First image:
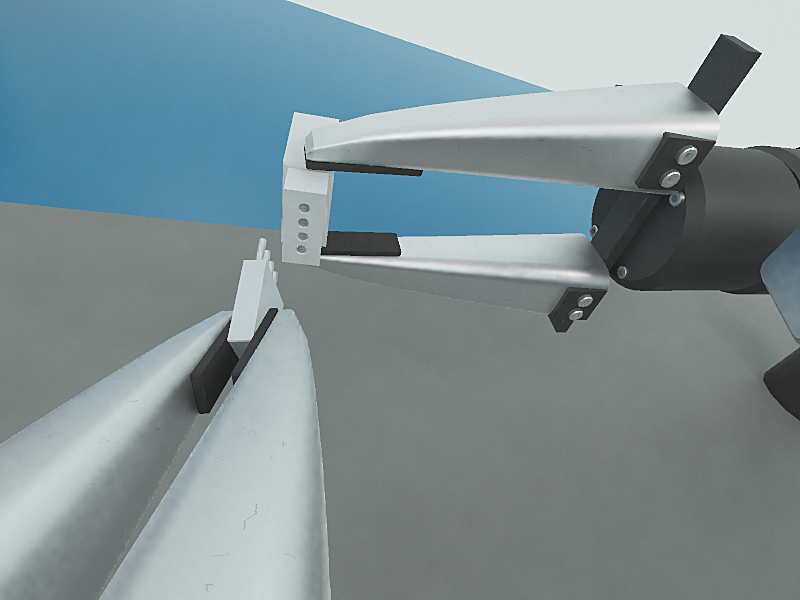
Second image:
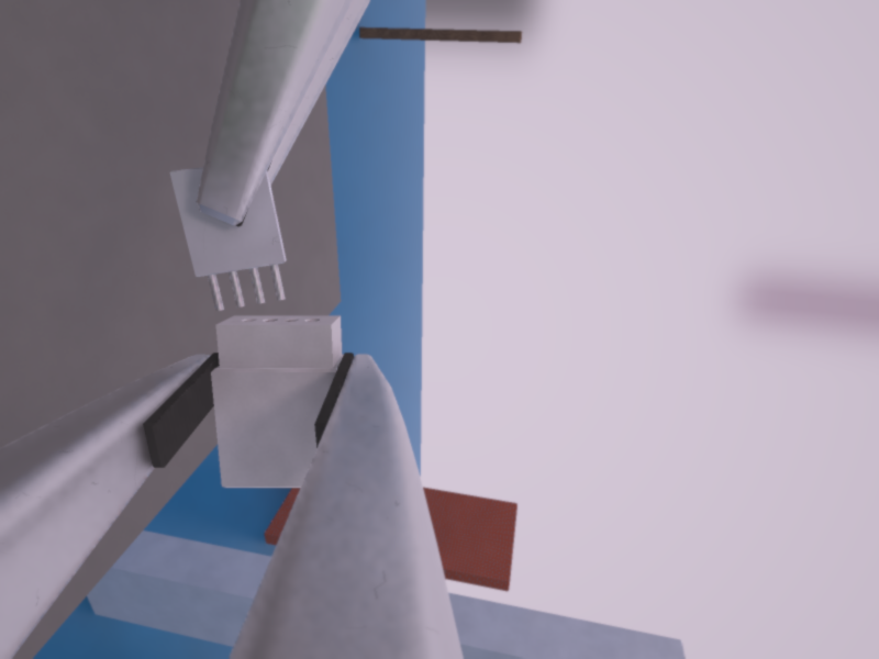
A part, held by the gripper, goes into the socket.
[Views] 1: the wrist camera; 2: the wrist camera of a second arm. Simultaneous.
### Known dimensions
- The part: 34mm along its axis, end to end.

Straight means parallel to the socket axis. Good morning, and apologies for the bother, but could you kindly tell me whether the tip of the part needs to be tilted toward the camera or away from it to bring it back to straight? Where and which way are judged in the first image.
Away
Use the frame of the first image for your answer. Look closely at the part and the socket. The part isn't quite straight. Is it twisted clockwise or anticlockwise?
anticlockwise
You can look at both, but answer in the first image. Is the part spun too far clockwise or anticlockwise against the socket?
anticlockwise
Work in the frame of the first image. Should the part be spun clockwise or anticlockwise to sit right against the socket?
clockwise
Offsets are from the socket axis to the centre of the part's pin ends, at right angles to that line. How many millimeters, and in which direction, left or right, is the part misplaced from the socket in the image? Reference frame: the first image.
7.9 mm, left
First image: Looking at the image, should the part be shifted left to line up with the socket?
No
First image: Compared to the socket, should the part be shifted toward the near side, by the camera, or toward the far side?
Toward the near side, 11.1 mm.
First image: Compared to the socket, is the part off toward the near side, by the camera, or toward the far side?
Toward the far side, 11.1 mm.
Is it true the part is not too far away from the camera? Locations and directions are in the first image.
No
